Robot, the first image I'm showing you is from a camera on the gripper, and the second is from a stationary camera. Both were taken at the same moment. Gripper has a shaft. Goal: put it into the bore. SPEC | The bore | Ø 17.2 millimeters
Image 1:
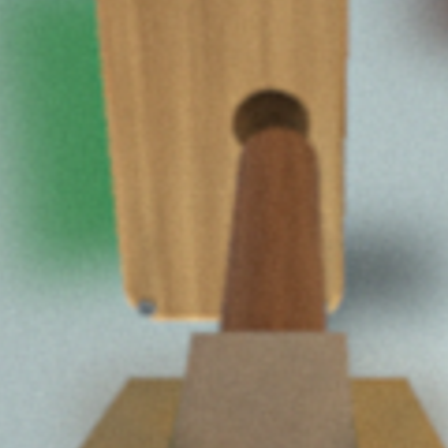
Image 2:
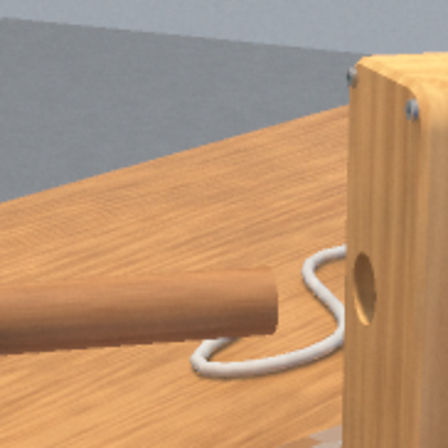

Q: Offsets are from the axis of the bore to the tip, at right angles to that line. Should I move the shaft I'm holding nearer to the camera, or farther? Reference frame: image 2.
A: I should move it nearer.
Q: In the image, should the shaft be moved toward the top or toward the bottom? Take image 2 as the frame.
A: Top
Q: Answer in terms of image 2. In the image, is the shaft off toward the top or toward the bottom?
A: Bottom
